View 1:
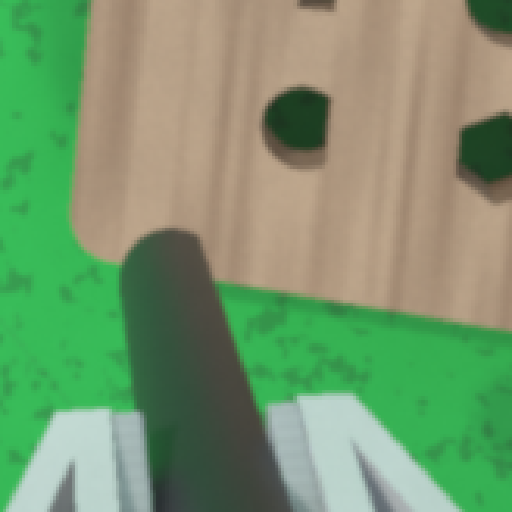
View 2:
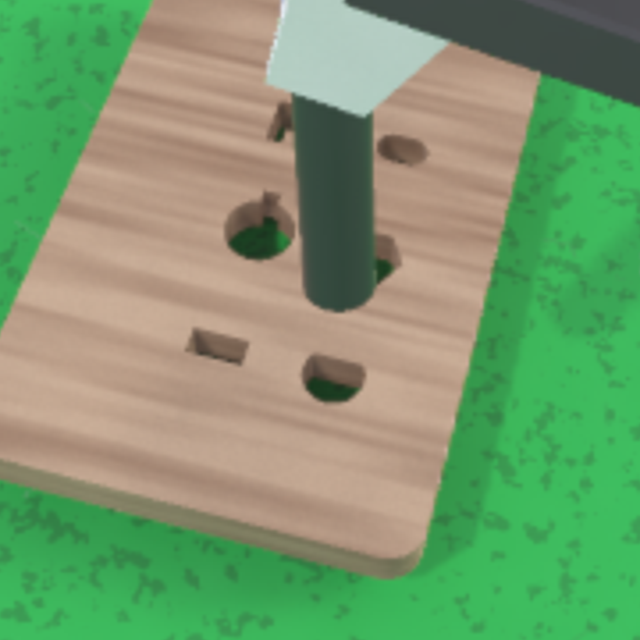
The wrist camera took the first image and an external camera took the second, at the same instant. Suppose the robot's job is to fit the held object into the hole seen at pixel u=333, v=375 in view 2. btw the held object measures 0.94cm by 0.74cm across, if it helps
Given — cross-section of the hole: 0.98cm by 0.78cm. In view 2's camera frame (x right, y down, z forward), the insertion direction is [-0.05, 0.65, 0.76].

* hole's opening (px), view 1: (303, 128)
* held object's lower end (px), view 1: (171, 282)
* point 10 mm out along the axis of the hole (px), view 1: (303, 154)
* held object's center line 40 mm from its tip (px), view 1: (223, 487)
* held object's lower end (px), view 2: (339, 285)
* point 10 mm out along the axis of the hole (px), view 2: (335, 341)
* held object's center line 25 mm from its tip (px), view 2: (333, 142)
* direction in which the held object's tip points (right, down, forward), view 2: [0.01, 0.78, 0.63]
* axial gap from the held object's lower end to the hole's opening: 43.5 mm
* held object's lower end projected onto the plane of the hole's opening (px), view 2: (331, 443)
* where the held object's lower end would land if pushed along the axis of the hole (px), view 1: (206, 136)
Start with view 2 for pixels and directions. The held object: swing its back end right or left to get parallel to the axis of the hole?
right
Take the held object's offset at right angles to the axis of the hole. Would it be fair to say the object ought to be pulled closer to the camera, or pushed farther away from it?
pushed
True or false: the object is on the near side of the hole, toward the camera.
True
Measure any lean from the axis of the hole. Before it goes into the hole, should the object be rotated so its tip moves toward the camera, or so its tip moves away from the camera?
It should be rotated so its tip moves away from the camera.
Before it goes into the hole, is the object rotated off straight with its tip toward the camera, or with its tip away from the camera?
It's rotated with its tip toward the camera.
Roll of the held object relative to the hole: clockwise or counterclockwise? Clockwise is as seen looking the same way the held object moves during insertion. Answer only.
counterclockwise
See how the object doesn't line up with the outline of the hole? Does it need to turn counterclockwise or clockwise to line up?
clockwise
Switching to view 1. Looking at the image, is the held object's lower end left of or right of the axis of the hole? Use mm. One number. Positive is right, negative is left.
-10.9
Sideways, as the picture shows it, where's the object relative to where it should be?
Too far left
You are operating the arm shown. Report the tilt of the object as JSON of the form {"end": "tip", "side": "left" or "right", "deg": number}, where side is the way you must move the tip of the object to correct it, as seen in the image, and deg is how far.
{"end": "tip", "side": "right", "deg": 9}
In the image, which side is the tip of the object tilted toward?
Left
